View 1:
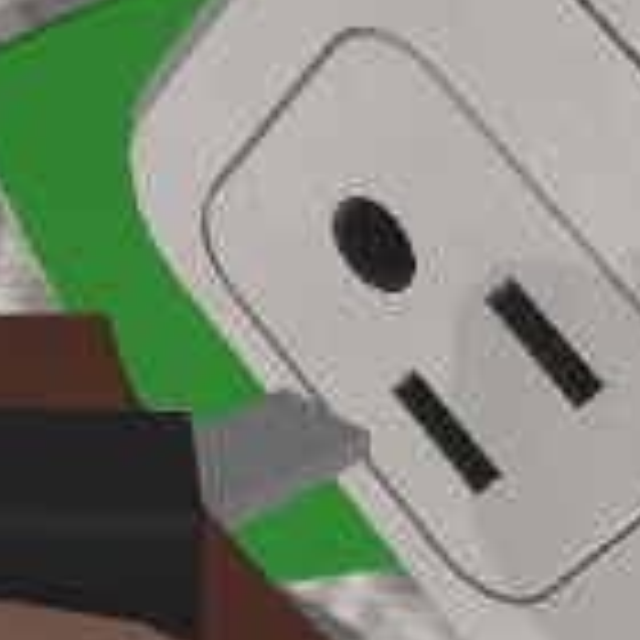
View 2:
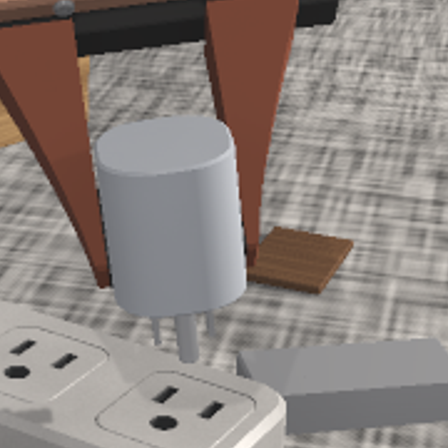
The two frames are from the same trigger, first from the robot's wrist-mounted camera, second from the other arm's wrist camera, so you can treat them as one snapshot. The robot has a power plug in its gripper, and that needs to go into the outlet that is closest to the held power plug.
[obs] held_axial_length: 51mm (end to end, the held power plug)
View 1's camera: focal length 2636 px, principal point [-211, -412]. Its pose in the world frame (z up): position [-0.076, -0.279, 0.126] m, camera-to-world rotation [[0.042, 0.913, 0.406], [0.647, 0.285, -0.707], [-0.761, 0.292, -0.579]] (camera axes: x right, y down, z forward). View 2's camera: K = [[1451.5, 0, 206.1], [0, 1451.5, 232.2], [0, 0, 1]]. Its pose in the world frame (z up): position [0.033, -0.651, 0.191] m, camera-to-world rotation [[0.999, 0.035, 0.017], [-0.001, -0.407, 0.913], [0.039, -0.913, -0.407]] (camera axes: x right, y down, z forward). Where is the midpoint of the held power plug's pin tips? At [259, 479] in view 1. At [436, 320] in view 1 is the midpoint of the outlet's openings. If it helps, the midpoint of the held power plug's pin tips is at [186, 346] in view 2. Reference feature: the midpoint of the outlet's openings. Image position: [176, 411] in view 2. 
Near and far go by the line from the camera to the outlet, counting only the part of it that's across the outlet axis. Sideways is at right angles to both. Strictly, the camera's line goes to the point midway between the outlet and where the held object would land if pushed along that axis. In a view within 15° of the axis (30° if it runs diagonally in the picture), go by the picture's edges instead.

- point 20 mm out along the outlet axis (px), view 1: [222, 476]
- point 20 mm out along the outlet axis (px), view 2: [179, 336]
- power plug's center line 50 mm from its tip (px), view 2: [163, 147]
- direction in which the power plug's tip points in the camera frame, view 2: [0.09, 0.89, 0.44]
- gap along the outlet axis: 17 mm
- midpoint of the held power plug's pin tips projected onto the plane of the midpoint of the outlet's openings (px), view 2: [184, 410]
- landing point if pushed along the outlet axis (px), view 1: [441, 345]
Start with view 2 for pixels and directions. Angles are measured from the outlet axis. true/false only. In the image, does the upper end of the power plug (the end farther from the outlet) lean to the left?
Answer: true
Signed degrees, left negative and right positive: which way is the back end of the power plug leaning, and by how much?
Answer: -7.5°
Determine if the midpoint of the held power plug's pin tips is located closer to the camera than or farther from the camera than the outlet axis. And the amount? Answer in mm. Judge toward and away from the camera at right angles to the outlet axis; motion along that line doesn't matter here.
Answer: 0 mm
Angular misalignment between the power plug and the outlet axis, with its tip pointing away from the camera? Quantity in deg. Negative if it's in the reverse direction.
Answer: 2.5
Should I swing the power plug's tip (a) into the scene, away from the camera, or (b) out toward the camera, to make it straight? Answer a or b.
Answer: b
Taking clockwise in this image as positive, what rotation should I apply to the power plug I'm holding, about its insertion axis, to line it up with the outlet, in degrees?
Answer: +37.4°
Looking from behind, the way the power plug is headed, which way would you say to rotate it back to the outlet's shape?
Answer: Clockwise.
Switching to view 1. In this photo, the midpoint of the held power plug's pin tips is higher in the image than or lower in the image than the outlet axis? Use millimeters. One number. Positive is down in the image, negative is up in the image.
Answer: 1
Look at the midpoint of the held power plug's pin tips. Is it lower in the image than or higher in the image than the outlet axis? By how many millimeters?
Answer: lower, 1 mm
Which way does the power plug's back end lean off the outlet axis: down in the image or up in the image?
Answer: up
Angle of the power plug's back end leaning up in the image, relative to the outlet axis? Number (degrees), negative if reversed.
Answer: 6.3
